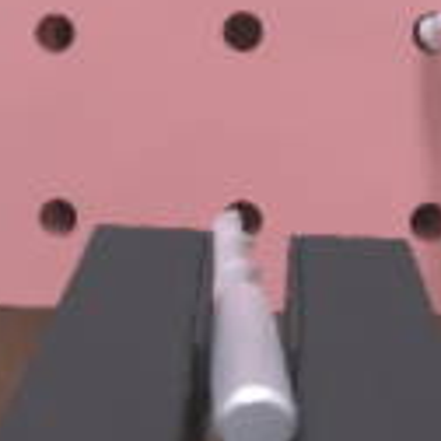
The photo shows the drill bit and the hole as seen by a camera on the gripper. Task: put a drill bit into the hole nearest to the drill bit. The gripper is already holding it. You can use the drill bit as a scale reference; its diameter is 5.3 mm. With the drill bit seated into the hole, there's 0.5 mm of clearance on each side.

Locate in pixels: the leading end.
(229, 231)

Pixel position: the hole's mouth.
(242, 220)

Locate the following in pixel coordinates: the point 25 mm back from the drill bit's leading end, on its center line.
(237, 285)

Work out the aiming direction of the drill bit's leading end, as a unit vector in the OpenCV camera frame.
[0.04, -0.17, 0.98]

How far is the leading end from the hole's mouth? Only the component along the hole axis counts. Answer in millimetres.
Can't tell exactly when looking along the axis: roughly 32 to 50 mm. A side view would settle it.

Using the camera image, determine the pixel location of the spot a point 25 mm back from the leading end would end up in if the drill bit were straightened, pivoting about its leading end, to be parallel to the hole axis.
(215, 277)

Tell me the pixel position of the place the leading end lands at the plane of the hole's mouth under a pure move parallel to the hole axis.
(244, 183)

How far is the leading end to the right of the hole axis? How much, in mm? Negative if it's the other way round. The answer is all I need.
0.3

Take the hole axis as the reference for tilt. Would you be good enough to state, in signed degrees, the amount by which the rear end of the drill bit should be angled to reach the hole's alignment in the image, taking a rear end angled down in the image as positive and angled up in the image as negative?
-2°

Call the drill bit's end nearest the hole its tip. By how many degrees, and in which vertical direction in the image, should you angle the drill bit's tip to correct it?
2° down

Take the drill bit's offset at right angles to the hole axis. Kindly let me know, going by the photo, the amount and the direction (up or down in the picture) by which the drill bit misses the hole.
Up, 5.7 mm

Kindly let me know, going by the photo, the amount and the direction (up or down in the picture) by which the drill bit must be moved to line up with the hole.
Down, 5.7 mm

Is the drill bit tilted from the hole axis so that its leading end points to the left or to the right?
left

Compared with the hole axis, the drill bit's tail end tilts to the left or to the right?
right
